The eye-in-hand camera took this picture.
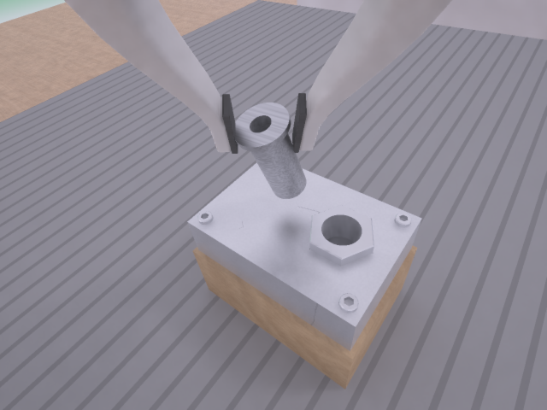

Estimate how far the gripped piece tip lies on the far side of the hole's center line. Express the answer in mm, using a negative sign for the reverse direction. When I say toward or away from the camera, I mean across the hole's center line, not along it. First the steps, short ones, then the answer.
Bottom at x=289, y=184, hole at x=341, y=229
Gap along the axis ≈ 8.6 mm
Pushed straight in, it lands at x=290, y=199
Its miss has a component of 29.1 px farther from the camera
Scale that way ≈ 1.89 px/mm
Offset = 29.1 / 1.89 = 15.4 mm
Answer: +15.4
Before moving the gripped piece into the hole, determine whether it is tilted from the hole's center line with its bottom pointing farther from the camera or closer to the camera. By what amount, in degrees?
Farther, 13°
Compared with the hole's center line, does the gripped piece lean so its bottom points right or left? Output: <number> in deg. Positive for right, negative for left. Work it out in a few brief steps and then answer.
Bottom at x=289, y=184
30 mm back along its center line: x=264, y=132
If it were straight, that would be at x=285, y=117
The difference has a component of 19.3 px left
At about 3.06 px/mm, that's 19.3 / 3.06 = 6.3 mm
Its upper end leans asin(6.3 / 30) = 12° that way, so its bottom points right
Answer: +12
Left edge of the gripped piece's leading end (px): x=272, y=186
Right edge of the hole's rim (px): x=361, y=229
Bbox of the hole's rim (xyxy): [321, 214, 361, 245]
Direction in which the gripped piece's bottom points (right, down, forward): [0.30, 0.51, 0.81]
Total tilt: 17°
